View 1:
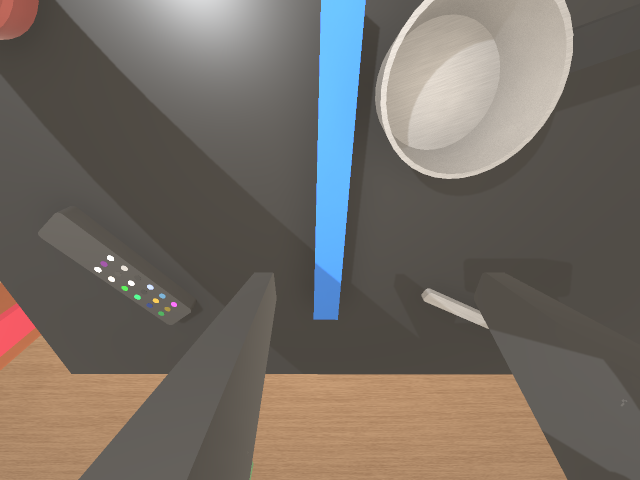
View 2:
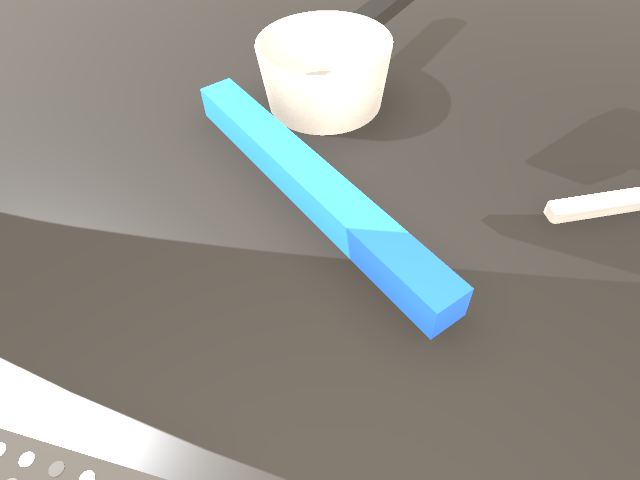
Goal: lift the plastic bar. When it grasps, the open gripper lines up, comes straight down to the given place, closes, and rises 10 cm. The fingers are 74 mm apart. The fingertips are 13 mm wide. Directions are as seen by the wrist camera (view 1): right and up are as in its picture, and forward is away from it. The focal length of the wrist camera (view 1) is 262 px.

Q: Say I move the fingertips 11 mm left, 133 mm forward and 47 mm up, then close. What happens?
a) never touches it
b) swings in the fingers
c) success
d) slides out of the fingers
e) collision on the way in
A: a
